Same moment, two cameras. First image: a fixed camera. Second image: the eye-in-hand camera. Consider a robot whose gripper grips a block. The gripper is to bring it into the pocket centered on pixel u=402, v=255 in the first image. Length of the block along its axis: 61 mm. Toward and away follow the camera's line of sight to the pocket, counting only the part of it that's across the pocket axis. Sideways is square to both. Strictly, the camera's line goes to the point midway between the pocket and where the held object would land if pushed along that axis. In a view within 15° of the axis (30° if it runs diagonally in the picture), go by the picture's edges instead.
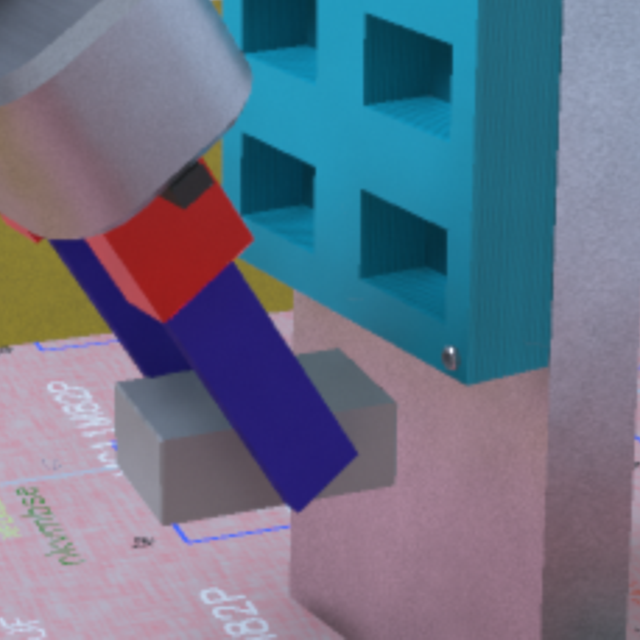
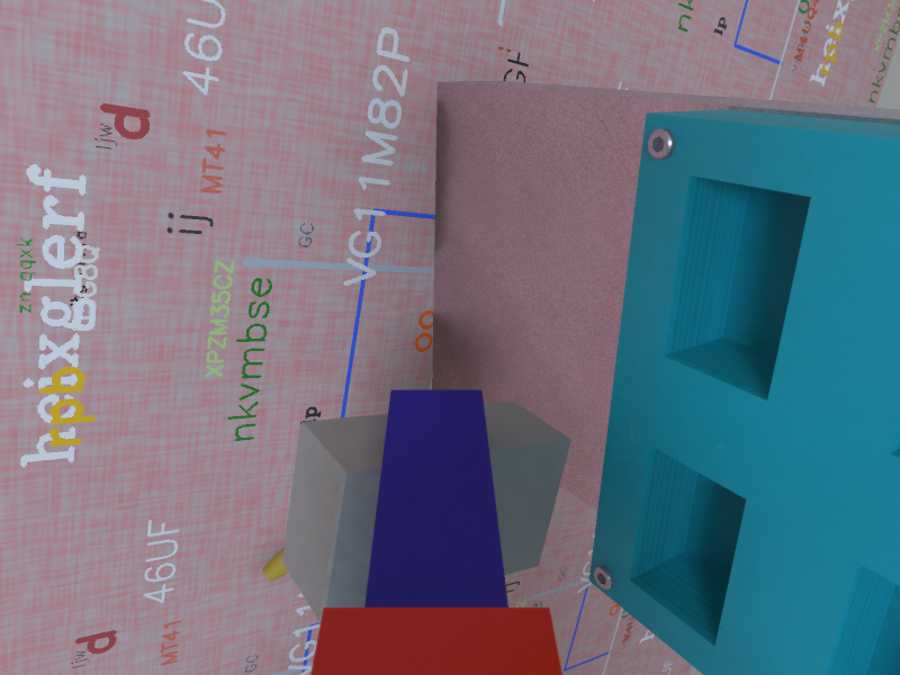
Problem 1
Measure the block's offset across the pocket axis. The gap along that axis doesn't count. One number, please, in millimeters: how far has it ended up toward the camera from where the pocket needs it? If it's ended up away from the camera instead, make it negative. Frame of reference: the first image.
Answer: -14.6 mm
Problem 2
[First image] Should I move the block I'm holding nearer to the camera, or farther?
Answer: I should move it nearer.
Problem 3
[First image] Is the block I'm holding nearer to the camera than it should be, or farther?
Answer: It's farther than it should be.
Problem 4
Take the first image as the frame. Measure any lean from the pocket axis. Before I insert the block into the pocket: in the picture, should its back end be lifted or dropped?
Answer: Dropped
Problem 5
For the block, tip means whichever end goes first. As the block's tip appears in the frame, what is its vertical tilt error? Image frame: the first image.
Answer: Tip tilted down
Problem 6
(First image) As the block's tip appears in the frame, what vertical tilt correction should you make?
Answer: Tip tilted up
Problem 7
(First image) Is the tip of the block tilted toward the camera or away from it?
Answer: toward
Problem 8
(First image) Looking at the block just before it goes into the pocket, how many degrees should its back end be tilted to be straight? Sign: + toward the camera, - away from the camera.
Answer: +9.4°
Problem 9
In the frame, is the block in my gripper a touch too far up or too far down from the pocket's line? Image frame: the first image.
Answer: down
